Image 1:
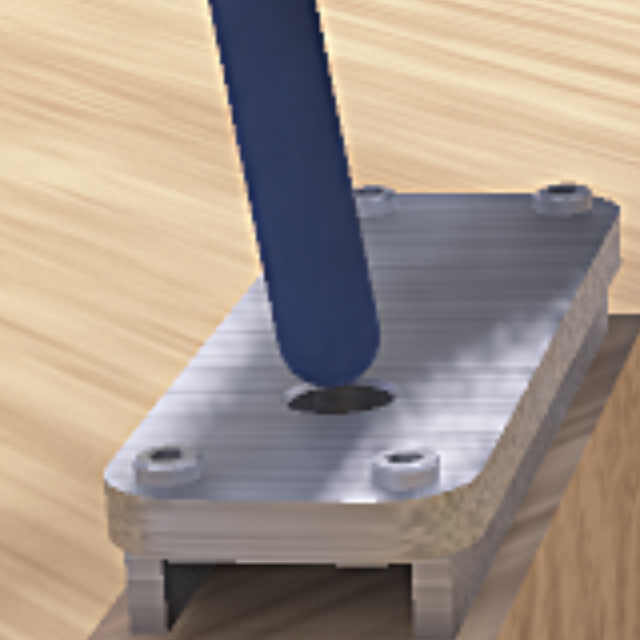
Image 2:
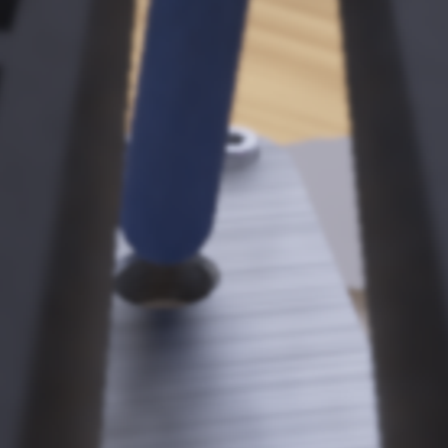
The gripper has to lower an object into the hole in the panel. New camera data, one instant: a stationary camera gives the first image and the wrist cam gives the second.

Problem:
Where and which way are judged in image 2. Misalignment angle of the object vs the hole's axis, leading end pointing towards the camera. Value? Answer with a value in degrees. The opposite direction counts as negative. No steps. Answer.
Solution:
0
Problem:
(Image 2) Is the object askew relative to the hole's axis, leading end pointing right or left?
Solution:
Left
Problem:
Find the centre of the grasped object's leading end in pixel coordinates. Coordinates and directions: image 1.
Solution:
[338, 384]
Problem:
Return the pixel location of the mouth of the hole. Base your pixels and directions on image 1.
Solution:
[341, 395]
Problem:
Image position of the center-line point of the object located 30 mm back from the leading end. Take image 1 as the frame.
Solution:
[266, 19]
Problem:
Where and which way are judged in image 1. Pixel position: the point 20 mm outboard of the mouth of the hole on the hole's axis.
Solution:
[326, 154]
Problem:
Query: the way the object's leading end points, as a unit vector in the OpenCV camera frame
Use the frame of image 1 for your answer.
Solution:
[0.21, 0.94, 0.27]
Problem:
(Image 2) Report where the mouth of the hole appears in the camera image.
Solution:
[163, 277]
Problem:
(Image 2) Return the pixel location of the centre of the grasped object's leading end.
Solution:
[160, 256]
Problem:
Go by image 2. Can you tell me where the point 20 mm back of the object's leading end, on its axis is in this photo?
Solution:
[192, 45]
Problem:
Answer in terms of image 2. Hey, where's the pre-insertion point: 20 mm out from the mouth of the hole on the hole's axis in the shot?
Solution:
[161, 64]
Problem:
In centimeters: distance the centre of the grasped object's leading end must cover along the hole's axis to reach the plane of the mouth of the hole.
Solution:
0.13 cm
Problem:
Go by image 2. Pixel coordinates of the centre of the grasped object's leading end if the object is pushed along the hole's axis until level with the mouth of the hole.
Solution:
[160, 269]
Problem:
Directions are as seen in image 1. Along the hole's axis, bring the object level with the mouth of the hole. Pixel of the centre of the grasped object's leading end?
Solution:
[339, 399]
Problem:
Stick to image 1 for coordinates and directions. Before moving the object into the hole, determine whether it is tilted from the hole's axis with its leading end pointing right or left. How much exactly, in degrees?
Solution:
Right, 8 degrees
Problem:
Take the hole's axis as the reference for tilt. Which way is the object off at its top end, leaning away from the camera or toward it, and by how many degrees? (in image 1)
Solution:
Away from the camera, 3°
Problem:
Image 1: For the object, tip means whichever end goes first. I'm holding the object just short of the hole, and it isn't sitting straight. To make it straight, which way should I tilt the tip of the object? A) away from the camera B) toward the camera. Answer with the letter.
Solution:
A
